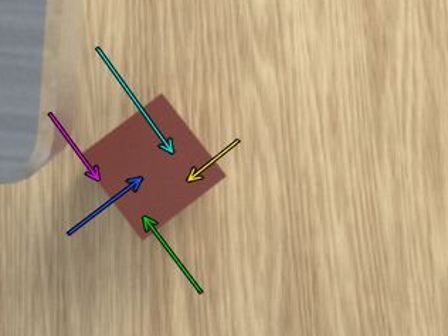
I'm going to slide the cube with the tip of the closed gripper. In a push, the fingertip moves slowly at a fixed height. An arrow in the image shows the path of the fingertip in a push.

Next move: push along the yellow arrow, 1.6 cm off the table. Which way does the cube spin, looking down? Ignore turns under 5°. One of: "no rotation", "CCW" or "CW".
CW
